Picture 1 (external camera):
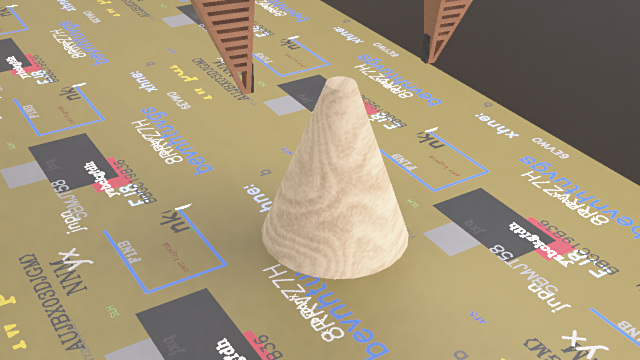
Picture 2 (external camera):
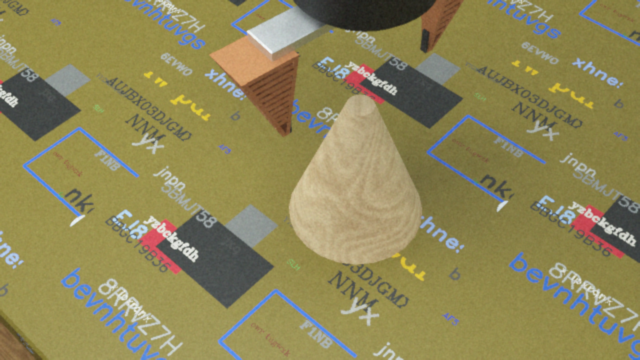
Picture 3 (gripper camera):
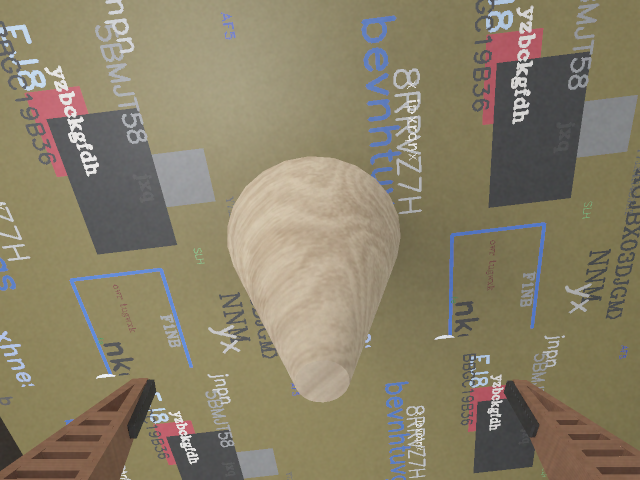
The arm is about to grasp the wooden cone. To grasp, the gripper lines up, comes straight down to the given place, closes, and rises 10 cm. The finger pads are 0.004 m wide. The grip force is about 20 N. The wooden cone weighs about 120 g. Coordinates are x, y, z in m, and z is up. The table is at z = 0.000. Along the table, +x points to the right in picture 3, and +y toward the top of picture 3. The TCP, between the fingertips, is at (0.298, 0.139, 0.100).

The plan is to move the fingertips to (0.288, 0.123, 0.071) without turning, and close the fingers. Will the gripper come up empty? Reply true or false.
true

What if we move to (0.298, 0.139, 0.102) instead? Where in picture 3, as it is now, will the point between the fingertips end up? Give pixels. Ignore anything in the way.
(334, 391)

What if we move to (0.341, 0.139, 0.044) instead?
(435, 277)

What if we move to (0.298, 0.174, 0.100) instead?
(335, 272)

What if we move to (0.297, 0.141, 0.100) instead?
(329, 381)

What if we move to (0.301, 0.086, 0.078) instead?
(336, 452)

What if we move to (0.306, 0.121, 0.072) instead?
(350, 367)

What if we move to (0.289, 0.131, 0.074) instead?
(301, 348)
